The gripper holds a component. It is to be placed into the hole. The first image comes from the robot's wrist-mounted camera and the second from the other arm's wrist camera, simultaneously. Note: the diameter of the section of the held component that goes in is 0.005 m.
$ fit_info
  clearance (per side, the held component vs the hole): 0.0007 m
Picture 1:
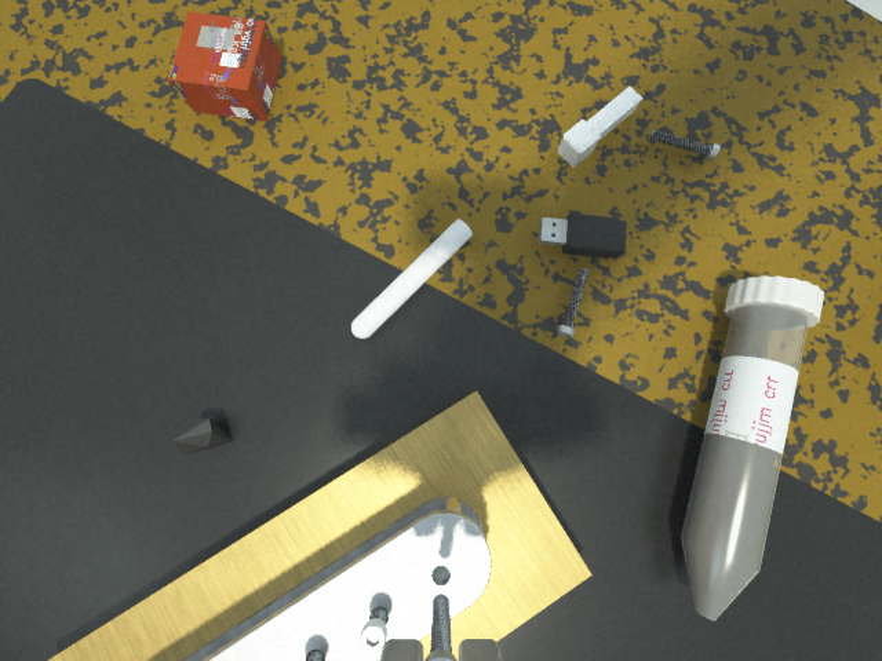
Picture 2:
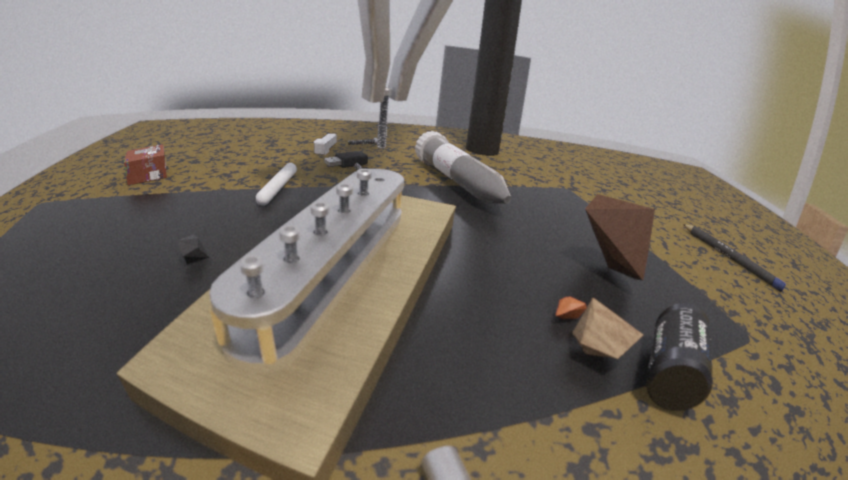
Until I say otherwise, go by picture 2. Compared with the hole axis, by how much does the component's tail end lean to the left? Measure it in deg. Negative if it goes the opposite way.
0.2

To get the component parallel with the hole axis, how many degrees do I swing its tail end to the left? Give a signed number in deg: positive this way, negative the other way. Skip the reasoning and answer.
-0.2

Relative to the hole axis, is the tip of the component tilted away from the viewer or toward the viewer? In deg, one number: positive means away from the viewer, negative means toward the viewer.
-0.2

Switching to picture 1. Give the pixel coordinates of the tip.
(441, 602)

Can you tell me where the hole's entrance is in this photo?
(441, 575)

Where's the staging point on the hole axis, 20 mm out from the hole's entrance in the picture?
(441, 605)

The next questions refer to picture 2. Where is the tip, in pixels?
(381, 146)

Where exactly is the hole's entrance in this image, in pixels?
(379, 179)

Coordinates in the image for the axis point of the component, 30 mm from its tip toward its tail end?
(384, 93)

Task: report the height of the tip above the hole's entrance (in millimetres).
19.2 mm

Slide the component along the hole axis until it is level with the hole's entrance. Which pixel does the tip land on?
(379, 179)

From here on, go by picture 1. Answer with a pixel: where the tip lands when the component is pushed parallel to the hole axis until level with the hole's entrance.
(441, 574)
